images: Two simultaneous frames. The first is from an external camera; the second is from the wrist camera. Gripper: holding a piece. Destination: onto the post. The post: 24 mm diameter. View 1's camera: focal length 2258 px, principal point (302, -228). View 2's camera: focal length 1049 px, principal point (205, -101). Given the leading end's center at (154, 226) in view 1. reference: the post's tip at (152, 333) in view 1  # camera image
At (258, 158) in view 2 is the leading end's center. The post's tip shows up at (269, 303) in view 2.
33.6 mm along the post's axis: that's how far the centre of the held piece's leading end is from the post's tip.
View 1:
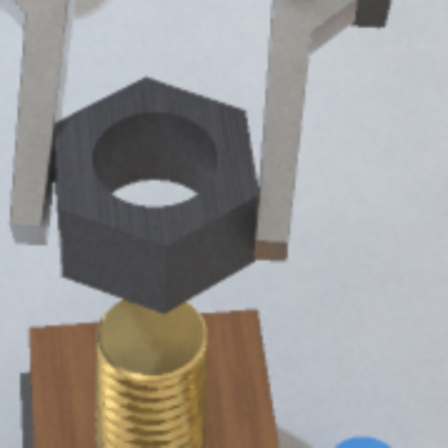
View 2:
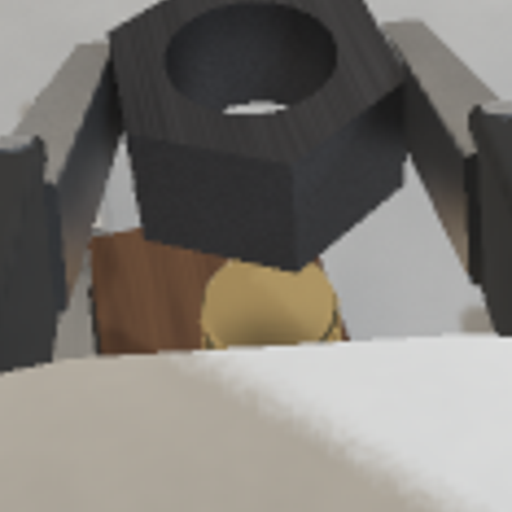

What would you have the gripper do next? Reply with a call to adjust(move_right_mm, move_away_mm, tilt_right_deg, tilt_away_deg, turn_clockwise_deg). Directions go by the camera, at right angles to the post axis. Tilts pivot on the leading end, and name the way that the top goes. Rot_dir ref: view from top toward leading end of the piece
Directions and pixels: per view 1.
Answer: adjust(0.0, -0.2, 0, 0, 0)
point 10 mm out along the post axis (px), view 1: (152, 302)
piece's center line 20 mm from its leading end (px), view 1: (155, 159)
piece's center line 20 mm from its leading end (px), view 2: (250, 56)
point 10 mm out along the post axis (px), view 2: (266, 262)
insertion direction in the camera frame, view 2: [0.08, 0.85, 0.51]
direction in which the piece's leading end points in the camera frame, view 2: [0.08, 0.85, 0.51]
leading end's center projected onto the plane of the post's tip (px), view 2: (269, 304)
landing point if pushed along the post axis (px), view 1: (152, 332)
